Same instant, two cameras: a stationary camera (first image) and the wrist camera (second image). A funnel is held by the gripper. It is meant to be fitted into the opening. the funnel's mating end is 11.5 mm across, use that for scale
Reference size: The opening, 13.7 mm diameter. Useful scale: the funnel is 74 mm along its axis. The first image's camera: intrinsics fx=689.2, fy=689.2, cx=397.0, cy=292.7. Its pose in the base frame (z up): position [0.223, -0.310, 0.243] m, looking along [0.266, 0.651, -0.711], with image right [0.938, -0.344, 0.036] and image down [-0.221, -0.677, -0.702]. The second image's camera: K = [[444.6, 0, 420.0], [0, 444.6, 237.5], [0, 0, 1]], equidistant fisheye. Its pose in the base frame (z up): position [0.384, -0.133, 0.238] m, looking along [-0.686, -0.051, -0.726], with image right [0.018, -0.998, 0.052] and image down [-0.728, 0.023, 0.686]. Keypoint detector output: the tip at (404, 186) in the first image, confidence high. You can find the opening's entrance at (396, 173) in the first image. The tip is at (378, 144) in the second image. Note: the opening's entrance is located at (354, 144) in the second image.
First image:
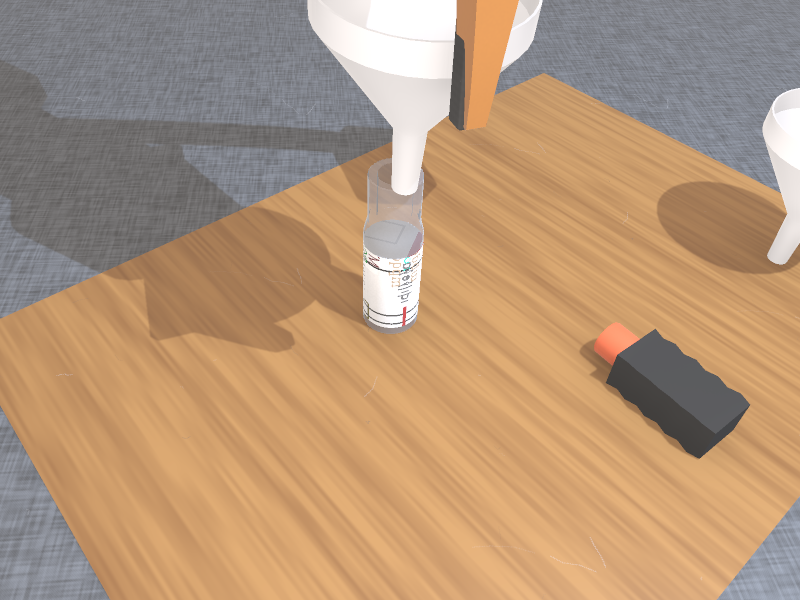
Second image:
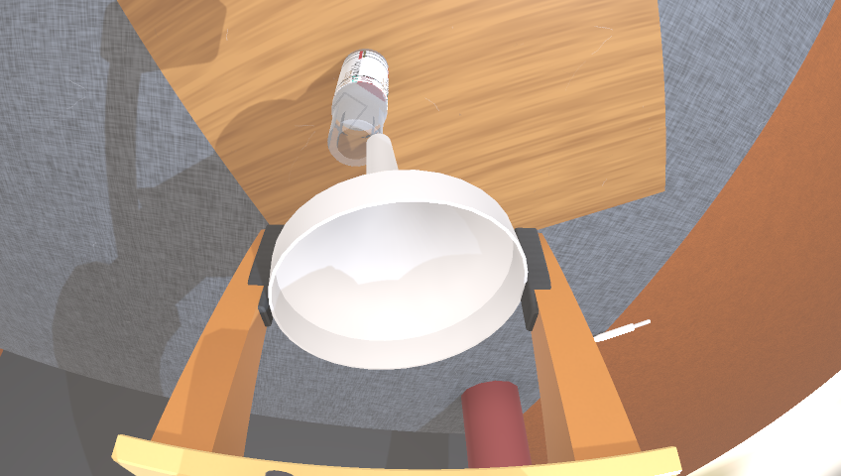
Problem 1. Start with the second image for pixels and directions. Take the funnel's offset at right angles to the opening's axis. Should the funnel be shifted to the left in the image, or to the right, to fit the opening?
It should be shifted to the left.

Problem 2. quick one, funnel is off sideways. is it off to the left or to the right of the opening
to the right

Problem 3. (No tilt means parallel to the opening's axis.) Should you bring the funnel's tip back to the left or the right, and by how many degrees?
The right, 5°

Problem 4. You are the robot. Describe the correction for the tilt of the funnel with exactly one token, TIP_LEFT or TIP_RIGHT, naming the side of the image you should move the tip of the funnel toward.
TIP_RIGHT

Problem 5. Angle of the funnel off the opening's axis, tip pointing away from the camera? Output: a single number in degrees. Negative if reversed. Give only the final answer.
+1
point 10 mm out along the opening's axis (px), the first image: (397, 150)
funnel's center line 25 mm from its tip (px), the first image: (410, 128)
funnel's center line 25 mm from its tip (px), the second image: (383, 183)
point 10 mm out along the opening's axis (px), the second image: (352, 158)
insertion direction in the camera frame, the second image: [-0.05, -0.69, 0.73]
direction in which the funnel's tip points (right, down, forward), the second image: [-0.14, -0.68, 0.72]
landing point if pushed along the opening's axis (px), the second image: (378, 143)
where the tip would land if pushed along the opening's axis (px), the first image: (404, 187)
